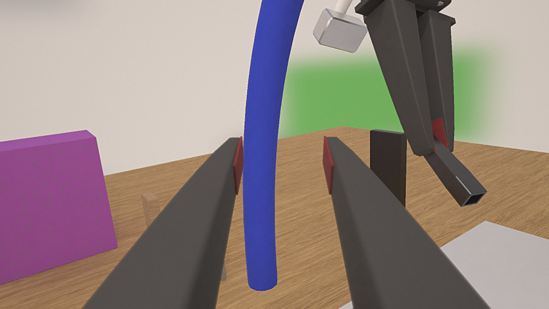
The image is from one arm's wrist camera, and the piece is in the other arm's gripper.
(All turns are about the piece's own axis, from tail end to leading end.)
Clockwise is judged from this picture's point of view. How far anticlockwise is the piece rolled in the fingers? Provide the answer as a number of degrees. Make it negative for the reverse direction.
16
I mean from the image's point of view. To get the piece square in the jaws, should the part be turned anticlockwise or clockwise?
Clockwise
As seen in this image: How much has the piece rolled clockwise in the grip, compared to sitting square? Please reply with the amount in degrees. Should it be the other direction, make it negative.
-16
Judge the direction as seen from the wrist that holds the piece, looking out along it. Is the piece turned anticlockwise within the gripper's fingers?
No
